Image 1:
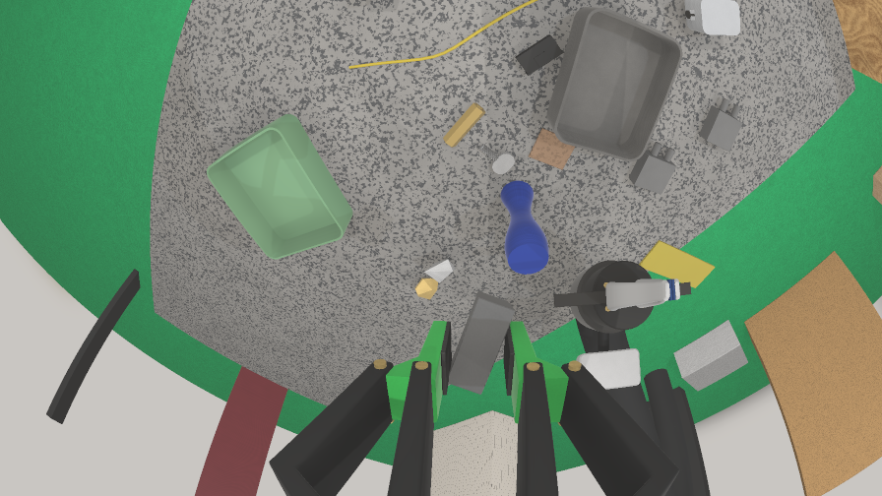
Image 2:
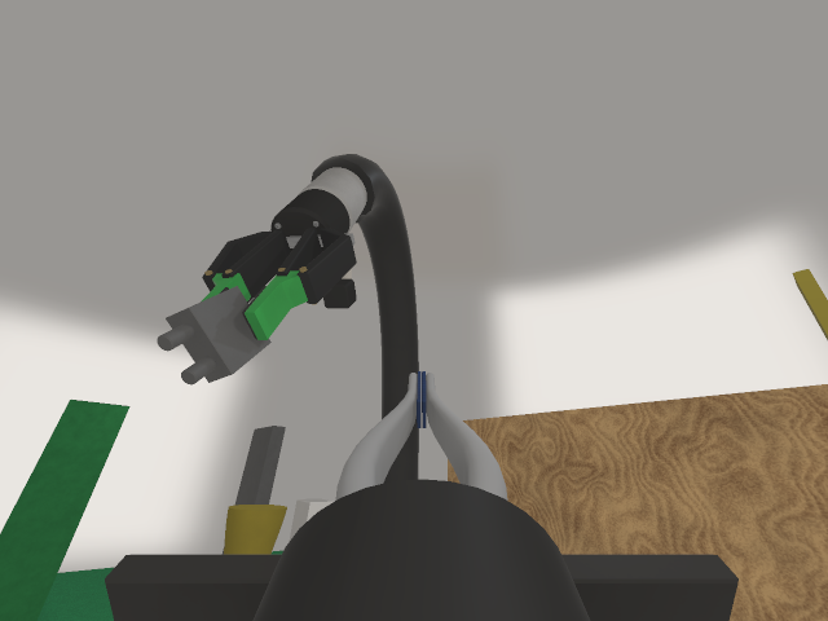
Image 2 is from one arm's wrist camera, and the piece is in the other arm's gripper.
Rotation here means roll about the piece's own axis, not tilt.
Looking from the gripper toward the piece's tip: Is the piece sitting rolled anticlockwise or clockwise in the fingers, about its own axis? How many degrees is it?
clockwise, 19.8 deg

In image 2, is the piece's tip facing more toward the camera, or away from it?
toward

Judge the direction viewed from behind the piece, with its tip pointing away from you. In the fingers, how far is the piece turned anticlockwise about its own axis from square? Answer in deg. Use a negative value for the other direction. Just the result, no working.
-19.8

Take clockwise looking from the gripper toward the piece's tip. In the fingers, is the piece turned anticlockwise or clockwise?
clockwise
